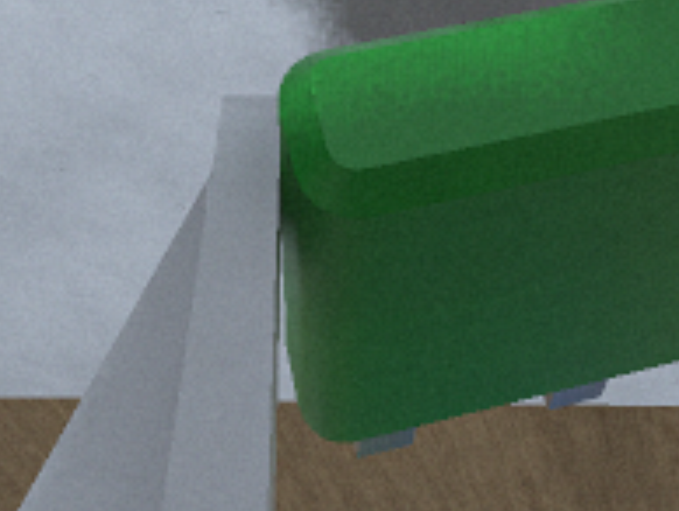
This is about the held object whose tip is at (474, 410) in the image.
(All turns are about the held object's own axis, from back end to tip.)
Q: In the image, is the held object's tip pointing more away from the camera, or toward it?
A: Away

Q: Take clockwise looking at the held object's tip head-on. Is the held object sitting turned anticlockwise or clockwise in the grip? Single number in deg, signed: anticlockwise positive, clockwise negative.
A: -13

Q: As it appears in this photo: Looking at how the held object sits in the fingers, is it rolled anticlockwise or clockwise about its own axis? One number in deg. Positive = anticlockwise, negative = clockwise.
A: 13
